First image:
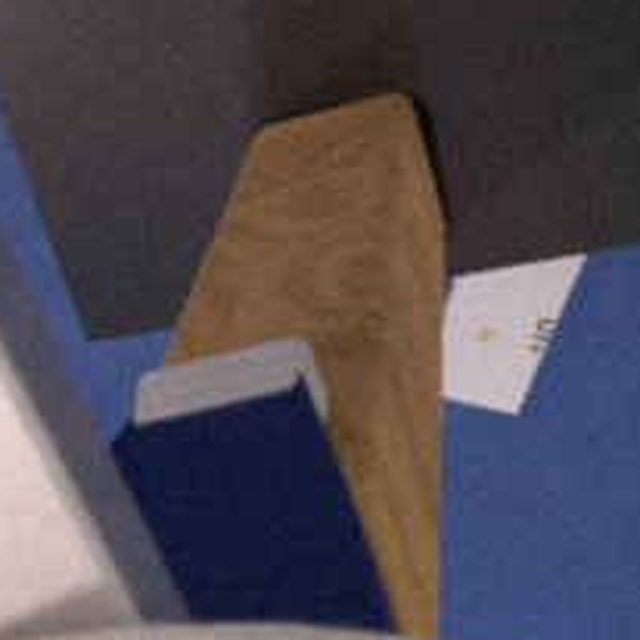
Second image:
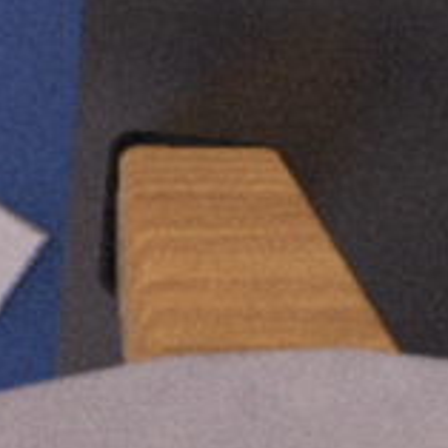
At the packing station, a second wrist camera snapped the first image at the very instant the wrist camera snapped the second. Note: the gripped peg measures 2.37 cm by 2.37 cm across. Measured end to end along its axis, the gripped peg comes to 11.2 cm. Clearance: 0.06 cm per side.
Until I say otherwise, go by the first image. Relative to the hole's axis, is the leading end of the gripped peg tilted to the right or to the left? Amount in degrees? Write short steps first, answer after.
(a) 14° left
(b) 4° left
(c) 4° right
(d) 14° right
Leading end at (350, 186)
50 mm back along its center line: (323, 327)
If it were straight, that would be at (349, 383)
The difference has a component of 26.1 px to the left
At about 8.5 px/mm, that's 26.1 / 8.5 = 3.1 mm
Its back end leans asin(3.1 / 50) = 4° that way, so its leading end points to the right
So: c
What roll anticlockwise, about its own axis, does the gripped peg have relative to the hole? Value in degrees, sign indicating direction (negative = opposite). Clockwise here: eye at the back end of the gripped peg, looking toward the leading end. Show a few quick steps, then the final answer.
Across its leading end, its midline runs from (273, 205) to (428, 166)
Matched to the hole, that would run from (272, 200) to (429, 171)
So it's rolled about 4° anticlockwise
So: 4
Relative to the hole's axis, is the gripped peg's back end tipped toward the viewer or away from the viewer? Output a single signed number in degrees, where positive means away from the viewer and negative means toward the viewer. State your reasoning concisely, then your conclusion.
Leading end at (350, 186)
50 mm back along its center line: (323, 327)
If it were straight, that would be at (349, 383)
The difference has a component of 52.7 px toward the viewer
At about 7.02 px/mm, that's 52.7 / 7.02 = 7.5 mm
Its back end leans asin(7.5 / 50) = 9° that way, so its leading end points away from the viewer
So: -9
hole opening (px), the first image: (354, 186)
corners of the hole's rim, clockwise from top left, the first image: (253, 127), (422, 93), (451, 242), (292, 271)
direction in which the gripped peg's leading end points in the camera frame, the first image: [0.09, -0.44, 0.89]
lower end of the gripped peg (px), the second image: (200, 225)
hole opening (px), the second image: (192, 222)
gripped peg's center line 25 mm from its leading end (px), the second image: (215, 276)
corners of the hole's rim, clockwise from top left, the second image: (116, 133), (284, 153), (265, 308), (102, 291)
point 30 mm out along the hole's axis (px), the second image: (172, 288)
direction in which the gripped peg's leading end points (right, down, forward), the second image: [-0.24, -0.25, 0.94]
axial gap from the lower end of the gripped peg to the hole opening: 2.2 mm
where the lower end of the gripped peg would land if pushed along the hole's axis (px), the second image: (201, 221)
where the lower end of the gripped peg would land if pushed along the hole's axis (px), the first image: (350, 179)
